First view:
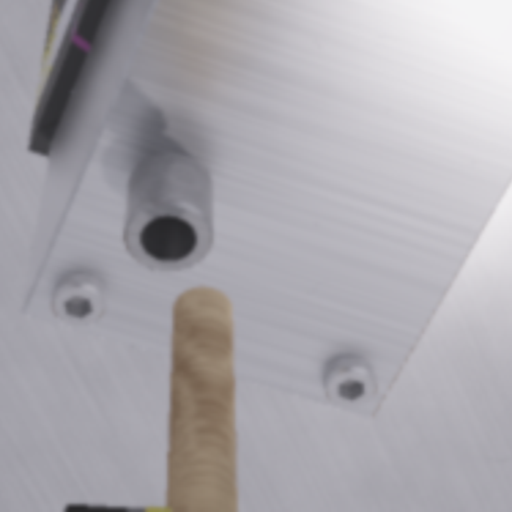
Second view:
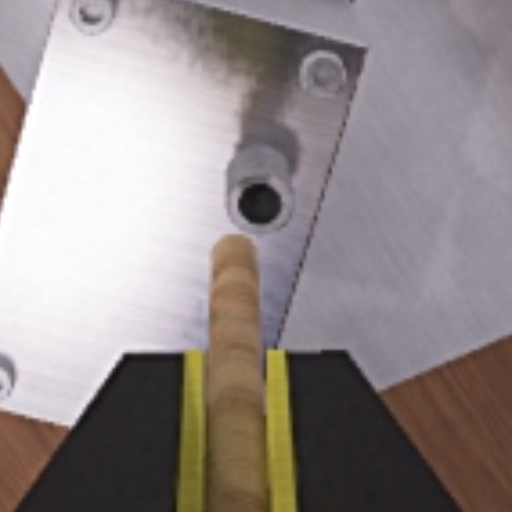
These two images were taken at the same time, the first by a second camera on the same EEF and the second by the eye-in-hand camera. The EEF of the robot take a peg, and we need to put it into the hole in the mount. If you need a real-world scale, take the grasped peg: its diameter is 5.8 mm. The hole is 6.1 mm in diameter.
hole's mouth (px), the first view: (168, 238)
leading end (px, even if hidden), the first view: (202, 305)
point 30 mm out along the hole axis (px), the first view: (158, 477)
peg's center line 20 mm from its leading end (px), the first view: (202, 477)
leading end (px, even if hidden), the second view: (234, 252)
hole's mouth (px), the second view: (260, 204)
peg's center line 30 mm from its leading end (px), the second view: (235, 415)
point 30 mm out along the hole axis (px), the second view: (268, 338)
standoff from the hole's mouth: 11 mm
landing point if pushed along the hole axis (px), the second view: (234, 211)
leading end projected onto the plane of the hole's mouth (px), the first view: (203, 233)
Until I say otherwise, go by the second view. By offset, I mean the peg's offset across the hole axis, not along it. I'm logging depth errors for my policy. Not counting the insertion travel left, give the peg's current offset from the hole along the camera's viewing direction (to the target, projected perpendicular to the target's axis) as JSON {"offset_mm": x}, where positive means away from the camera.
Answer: {"offset_mm": 1}
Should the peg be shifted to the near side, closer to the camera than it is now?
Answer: Yes
